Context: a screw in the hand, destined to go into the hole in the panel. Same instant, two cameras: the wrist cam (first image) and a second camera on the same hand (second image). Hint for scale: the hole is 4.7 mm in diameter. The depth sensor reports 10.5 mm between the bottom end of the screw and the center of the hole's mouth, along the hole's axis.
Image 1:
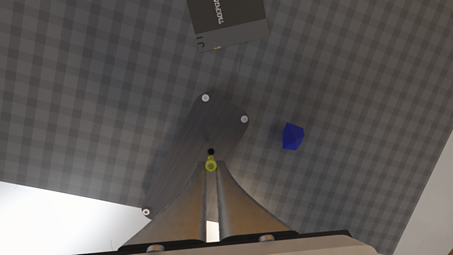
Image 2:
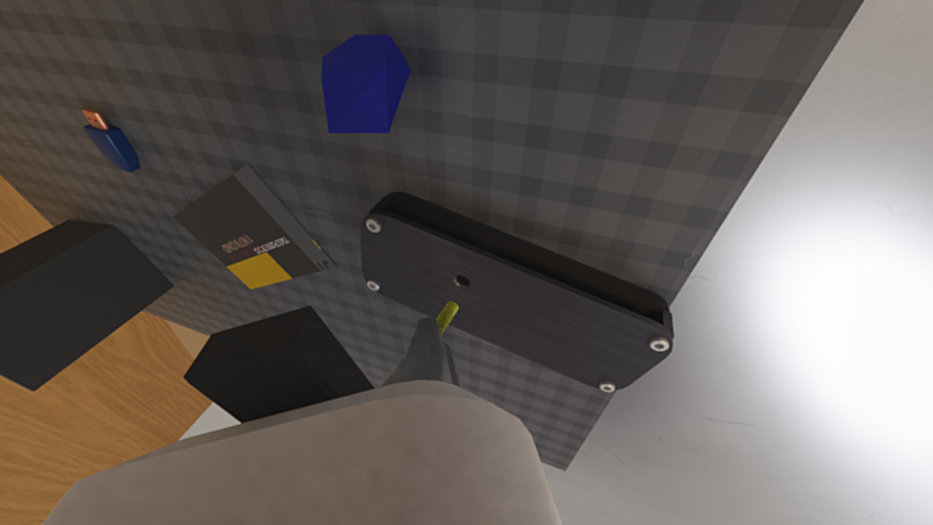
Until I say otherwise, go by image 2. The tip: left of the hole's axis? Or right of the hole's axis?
Right
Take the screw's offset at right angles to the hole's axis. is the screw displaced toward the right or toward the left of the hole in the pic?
toward the right
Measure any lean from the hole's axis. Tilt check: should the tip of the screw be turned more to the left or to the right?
left
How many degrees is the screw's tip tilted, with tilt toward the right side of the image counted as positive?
6°
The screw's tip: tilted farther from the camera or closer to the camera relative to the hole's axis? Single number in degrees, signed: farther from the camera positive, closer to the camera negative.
-5
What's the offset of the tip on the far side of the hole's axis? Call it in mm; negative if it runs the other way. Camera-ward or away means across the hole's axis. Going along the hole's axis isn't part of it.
0
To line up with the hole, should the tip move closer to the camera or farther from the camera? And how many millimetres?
0 mm
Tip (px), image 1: (211, 158)
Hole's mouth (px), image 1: (211, 151)
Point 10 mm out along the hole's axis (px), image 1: (211, 156)
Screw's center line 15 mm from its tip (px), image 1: (210, 163)
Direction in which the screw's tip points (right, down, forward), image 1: [-0.09, -0.03, 1.00]
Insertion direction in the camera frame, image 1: [-0.10, -0.16, 0.98]
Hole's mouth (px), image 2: (461, 281)
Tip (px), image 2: (453, 305)
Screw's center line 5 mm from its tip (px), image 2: (445, 317)
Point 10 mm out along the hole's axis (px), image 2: (450, 303)
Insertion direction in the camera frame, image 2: [0.34, -0.64, 0.68]
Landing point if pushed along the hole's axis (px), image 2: (464, 282)
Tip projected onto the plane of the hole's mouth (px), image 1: (210, 153)
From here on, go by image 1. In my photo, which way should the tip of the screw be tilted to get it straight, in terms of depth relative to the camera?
Toward the camera
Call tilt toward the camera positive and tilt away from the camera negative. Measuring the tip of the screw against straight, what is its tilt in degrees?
-8°
